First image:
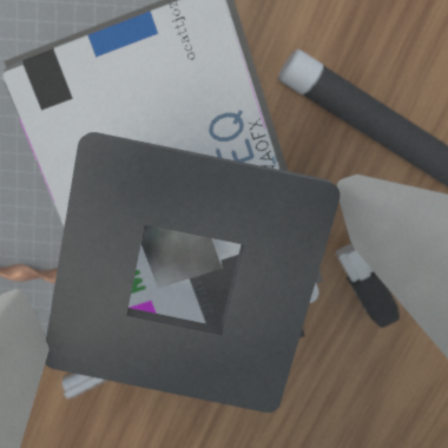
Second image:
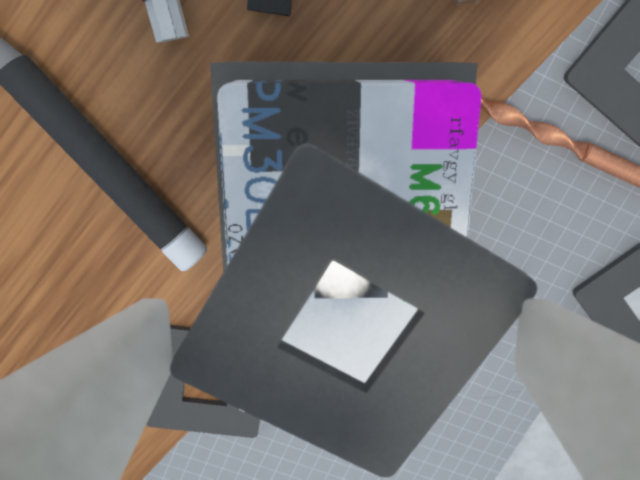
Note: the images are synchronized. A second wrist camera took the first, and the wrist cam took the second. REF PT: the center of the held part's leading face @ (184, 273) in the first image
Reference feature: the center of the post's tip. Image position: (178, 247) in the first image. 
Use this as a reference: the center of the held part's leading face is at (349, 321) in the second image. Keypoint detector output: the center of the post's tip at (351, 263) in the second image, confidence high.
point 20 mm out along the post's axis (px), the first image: (176, 275)
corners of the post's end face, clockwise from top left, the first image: (134, 227), (200, 205), (222, 268), (158, 288)
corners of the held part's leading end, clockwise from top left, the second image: (302, 137), (534, 277), (386, 468), (169, 363)
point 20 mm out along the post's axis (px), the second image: (359, 296)
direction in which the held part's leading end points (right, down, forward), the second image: [-0.03, -0.32, 0.95]
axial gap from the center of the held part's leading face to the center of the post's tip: 2.7 cm
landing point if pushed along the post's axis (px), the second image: (340, 273)
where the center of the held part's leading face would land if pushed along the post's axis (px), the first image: (185, 236)
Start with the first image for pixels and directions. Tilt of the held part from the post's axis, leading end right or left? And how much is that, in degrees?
0 degrees
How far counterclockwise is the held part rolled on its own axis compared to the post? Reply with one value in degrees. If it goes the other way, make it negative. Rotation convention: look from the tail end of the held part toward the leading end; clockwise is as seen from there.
-31
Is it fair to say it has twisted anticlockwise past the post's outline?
No
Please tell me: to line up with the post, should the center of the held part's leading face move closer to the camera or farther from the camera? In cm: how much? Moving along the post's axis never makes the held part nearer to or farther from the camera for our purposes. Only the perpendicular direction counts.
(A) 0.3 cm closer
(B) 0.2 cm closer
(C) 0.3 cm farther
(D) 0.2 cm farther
C
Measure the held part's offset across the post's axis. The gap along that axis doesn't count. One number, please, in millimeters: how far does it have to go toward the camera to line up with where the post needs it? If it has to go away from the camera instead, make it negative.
-3 mm
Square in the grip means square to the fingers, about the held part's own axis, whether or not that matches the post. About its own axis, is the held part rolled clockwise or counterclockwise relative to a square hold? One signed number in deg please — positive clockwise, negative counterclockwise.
31
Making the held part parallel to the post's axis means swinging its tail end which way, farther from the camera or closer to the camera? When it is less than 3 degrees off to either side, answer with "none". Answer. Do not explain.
none
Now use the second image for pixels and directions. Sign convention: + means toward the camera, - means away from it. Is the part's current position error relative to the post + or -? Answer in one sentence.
The error is -.
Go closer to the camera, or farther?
Closer.
